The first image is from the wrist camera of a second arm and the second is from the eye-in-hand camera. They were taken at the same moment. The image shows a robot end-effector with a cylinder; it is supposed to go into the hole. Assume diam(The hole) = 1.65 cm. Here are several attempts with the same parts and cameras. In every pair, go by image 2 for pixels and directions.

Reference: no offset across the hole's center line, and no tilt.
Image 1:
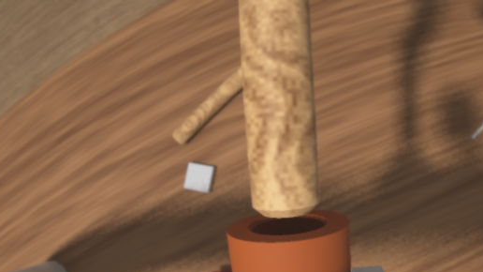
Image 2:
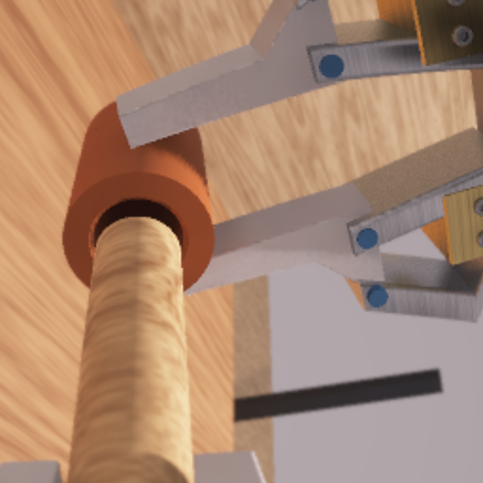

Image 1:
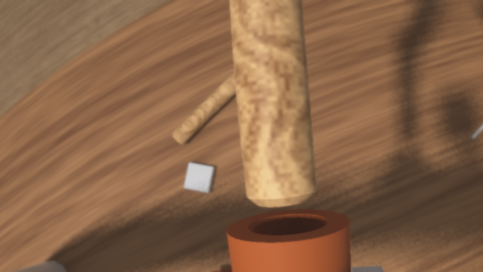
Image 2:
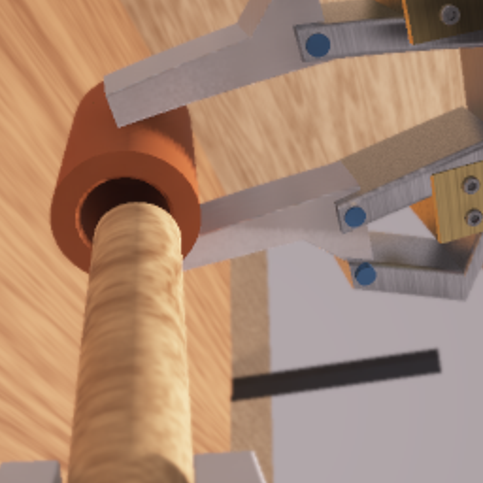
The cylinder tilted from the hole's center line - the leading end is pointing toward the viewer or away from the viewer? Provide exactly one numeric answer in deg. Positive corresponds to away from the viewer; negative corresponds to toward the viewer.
-1
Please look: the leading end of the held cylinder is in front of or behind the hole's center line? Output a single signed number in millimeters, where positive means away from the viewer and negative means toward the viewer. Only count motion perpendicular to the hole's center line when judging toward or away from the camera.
-0.3
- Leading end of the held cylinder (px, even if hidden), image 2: (137, 234)

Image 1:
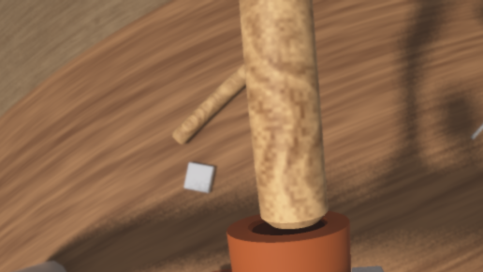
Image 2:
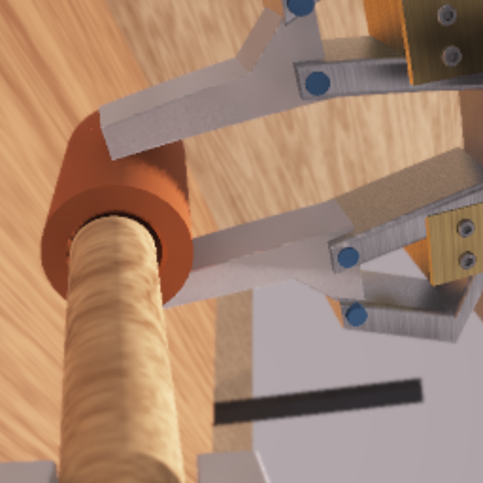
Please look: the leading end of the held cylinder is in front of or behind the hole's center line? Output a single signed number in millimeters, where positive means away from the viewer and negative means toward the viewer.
-1.5
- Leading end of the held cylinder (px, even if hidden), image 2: (112, 248)
